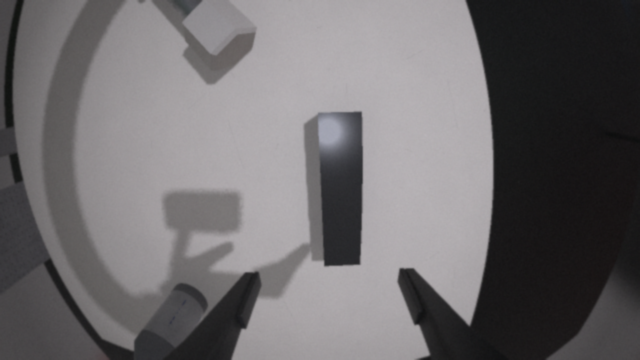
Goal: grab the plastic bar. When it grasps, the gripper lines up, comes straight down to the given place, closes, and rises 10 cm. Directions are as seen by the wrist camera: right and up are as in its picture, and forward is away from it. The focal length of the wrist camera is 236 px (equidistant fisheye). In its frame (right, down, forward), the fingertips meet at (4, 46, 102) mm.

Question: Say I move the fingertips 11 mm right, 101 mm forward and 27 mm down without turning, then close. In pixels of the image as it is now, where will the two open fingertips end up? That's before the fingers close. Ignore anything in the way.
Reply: (301, 261) and (372, 259)

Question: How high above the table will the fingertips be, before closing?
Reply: 15 mm

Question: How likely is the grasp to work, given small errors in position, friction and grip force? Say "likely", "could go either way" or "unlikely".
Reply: could go either way

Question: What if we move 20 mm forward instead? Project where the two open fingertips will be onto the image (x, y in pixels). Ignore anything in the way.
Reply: (269, 264) and (387, 261)

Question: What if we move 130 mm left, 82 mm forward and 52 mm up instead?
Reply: (153, 174) and (209, 171)

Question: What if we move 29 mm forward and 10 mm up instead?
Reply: (271, 242) and (383, 239)

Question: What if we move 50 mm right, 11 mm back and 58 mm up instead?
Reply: (373, 151) and (499, 152)
